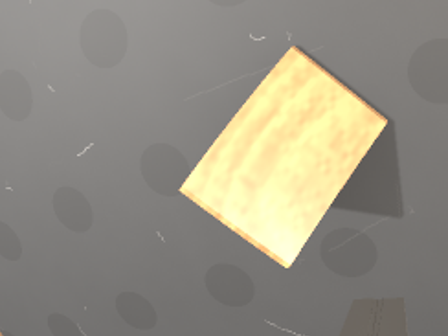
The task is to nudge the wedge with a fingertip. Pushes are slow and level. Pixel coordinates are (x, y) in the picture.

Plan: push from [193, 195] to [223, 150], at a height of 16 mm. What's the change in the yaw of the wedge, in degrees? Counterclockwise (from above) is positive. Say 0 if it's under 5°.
-30
